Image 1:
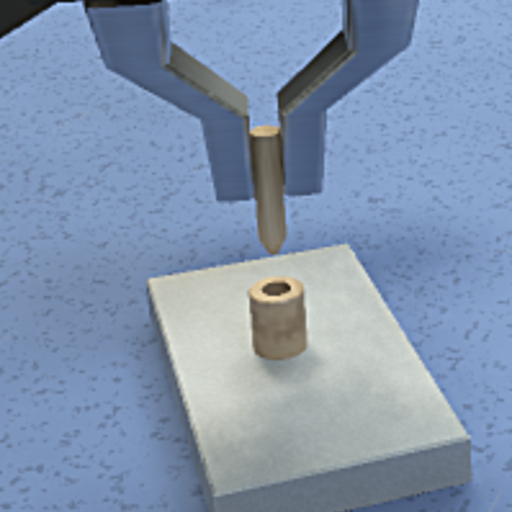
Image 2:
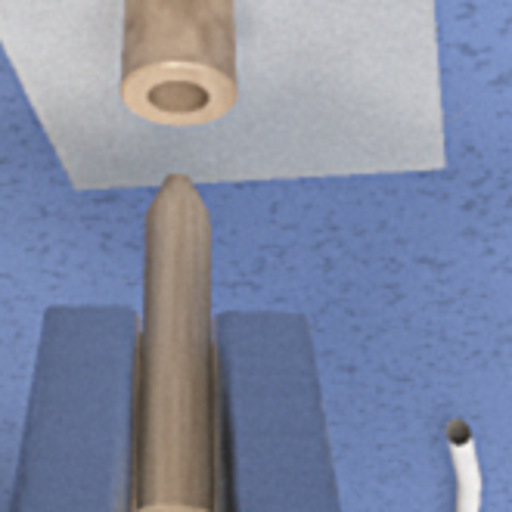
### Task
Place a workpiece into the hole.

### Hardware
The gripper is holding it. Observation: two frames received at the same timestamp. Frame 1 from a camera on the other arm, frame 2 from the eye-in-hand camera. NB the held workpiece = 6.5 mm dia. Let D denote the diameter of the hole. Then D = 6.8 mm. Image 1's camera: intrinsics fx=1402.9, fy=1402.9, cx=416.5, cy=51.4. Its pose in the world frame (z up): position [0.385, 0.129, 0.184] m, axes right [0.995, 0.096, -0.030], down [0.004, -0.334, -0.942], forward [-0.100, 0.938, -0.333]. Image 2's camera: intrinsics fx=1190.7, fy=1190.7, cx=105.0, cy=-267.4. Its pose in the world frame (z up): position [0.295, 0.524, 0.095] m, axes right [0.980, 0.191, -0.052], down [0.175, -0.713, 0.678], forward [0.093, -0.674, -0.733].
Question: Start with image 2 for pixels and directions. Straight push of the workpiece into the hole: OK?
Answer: Yes. It's lined up and straight, so guide it straight in.
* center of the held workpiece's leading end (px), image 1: (273,251)
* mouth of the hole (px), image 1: (276,288)
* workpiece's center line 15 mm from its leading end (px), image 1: (269,191)
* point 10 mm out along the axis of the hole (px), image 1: (273,249)
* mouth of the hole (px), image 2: (178,97)
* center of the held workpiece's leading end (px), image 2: (177,179)
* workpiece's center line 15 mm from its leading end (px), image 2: (176,332)
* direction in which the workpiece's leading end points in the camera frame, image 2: [0.05, -0.68, 0.73]
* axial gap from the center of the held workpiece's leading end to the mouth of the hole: 9.4 mm
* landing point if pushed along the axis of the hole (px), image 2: (178,96)
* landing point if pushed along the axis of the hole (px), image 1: (276,288)
